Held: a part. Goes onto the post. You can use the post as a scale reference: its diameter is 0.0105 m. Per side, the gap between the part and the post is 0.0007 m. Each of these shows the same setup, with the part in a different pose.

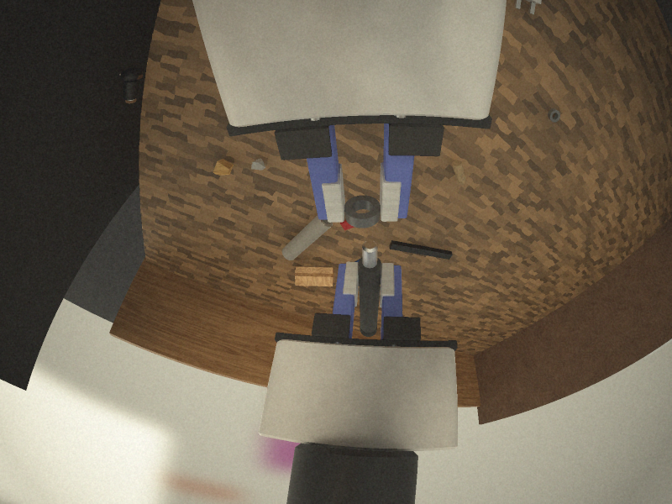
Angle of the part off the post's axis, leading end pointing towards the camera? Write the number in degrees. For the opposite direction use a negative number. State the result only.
-1.7
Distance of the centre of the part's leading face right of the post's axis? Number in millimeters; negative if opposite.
-4.2
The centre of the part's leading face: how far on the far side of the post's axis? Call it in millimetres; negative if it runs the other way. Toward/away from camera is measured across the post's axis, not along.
+0.1
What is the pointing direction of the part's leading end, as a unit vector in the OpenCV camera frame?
[0.11, 0.64, 0.76]

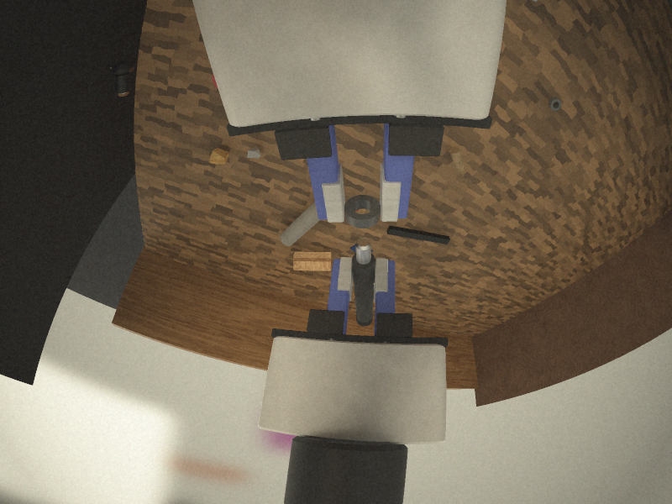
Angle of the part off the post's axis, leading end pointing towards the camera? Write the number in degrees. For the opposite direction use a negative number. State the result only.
0.0
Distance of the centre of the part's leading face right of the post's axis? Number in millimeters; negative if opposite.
0.0
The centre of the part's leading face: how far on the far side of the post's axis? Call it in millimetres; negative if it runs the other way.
0.0
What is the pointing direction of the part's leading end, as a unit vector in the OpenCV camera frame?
[0.09, 0.60, 0.79]

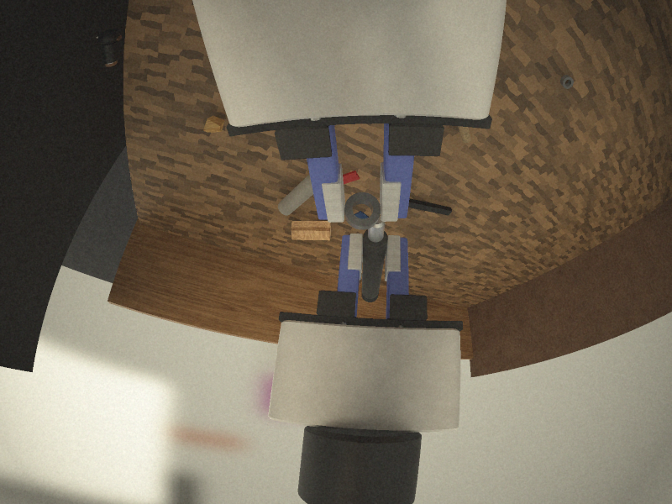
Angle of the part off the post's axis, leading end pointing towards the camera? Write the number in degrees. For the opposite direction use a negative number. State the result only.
-18.6
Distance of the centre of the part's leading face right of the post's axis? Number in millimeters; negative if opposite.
-9.3
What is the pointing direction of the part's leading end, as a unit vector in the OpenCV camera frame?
[0.02, 0.19, 0.98]

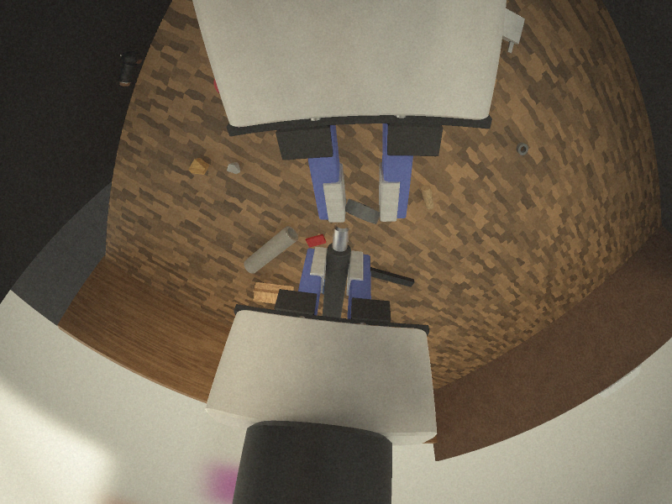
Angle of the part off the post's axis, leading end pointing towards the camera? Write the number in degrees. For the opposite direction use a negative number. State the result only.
+26.6
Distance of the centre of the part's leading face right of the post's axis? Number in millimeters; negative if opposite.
+10.4
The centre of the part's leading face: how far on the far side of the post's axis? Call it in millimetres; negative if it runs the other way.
-13.3
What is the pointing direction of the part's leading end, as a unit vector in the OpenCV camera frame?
[-0.38, 0.90, 0.23]

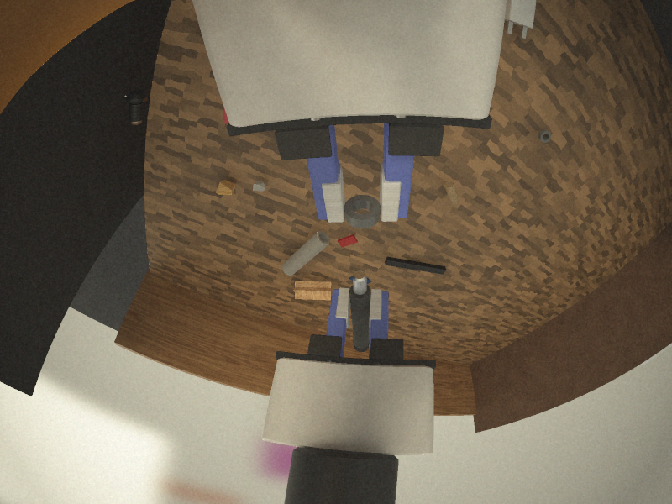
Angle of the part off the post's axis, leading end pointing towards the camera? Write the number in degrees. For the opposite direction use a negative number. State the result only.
-6.0
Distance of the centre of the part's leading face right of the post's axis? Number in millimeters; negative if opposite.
+3.2
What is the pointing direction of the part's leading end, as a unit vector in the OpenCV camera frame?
[0.09, 0.60, 0.79]

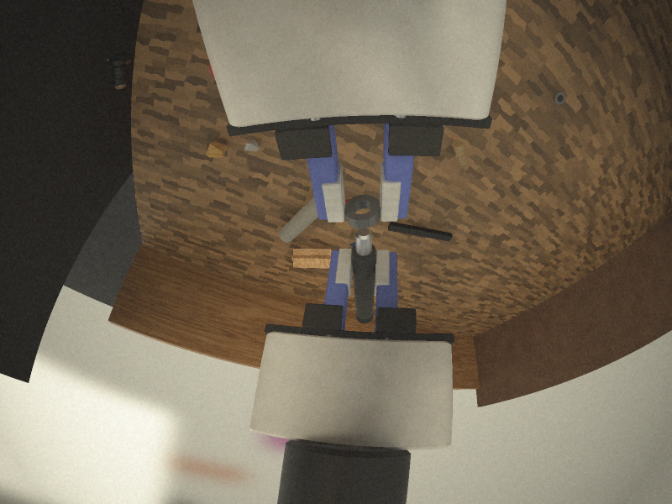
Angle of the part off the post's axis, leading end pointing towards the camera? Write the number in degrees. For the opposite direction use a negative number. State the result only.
-0.6
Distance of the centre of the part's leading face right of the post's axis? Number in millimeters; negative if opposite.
+0.4
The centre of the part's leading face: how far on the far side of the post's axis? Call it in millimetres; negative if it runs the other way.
+2.4
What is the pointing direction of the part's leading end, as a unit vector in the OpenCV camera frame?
[0.21, 0.59, 0.78]

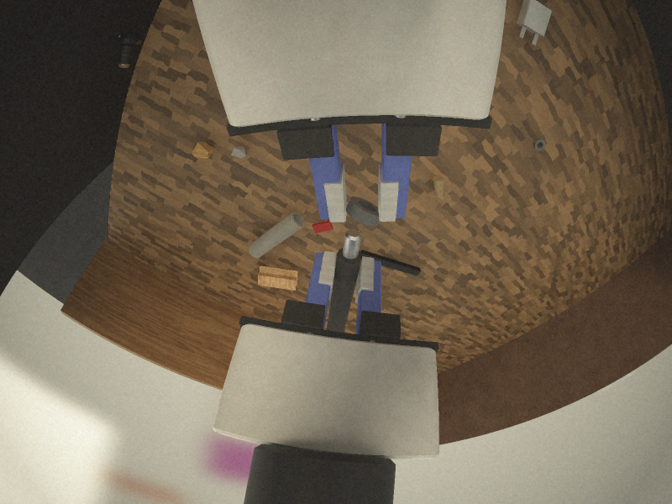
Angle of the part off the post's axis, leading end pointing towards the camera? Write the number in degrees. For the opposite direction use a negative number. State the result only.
+17.1
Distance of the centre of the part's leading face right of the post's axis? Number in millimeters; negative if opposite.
+2.5
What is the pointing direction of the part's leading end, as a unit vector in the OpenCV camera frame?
[-0.41, 0.78, 0.47]
